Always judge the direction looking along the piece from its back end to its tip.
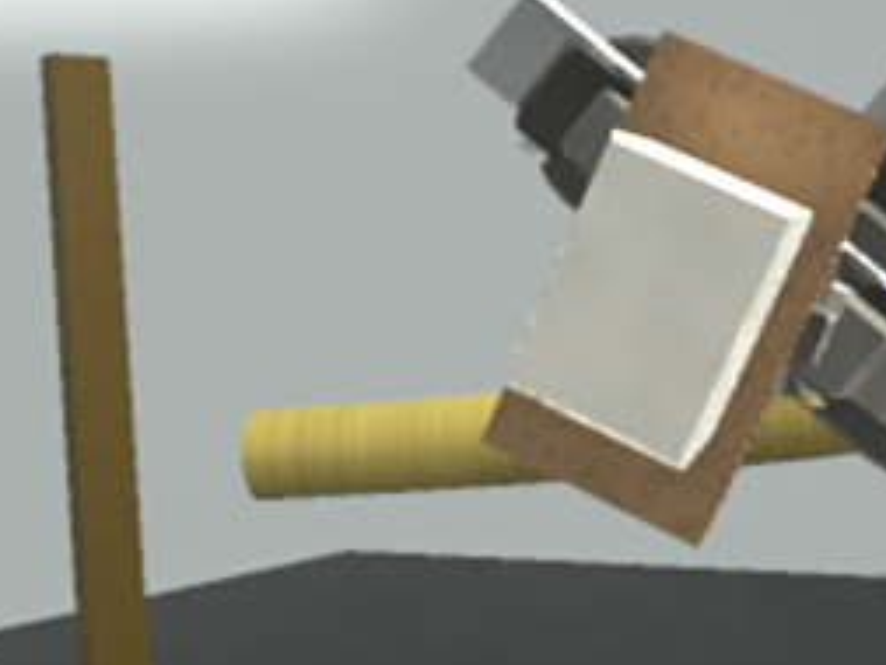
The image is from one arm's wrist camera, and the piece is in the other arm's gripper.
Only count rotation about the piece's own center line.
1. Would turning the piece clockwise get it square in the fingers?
no
